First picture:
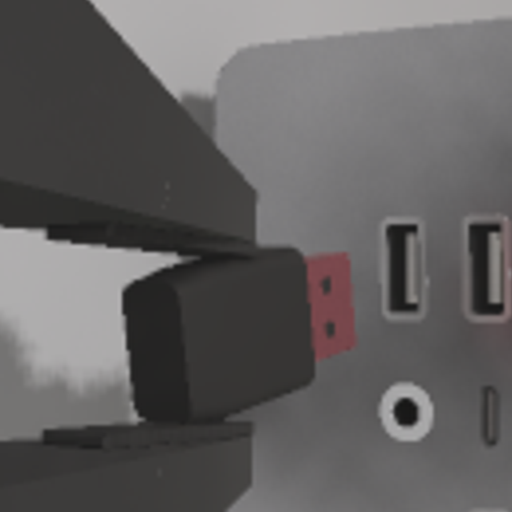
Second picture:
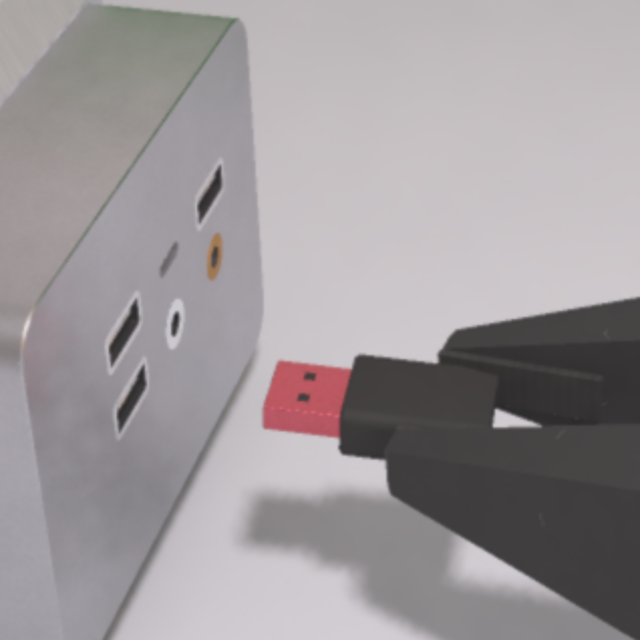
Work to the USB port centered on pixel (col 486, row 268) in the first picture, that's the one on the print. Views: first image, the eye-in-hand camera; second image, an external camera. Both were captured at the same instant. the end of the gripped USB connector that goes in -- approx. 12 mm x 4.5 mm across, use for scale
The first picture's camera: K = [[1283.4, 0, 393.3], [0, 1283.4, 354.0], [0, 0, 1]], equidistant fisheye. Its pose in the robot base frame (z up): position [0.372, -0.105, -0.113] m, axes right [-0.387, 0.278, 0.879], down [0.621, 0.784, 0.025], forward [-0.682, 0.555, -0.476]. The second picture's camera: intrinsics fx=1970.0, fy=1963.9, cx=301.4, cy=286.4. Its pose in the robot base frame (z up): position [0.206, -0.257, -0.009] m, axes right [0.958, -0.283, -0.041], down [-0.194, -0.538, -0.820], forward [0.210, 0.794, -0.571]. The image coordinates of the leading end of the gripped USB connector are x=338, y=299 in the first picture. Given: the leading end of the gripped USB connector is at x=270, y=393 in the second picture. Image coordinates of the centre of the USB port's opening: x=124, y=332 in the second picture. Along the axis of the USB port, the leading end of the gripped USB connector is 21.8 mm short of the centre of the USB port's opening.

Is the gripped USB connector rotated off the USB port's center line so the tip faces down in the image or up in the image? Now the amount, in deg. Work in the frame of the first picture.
6° up
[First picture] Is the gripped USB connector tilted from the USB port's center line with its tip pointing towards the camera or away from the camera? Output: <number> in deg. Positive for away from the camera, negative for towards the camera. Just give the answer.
-4
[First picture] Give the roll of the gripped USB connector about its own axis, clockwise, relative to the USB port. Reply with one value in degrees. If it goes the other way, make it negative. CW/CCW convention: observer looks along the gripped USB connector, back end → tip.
0
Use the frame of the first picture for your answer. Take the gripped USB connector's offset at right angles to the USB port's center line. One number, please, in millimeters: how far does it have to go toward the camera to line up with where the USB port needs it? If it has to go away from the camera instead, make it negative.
+10.5 mm
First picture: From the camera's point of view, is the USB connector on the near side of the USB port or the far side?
The far side.
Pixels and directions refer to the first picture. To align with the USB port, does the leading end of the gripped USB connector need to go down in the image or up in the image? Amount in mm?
2.3 mm up
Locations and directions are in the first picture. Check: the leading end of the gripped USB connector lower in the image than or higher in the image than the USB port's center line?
Lower
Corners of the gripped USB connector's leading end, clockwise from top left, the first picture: x=319, y=251, x=350, y=251, x=357, y=347, x=327, y=346
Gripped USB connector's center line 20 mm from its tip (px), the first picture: x=239, y=328
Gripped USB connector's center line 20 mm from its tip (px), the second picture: x=399, y=409
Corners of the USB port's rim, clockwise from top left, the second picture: x=136, y=295, x=139, y=322, x=110, y=369, x=107, y=342
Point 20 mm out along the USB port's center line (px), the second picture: x=248, y=350
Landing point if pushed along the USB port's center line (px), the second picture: x=137, y=373
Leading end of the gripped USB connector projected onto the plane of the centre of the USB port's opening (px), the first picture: x=419, y=290
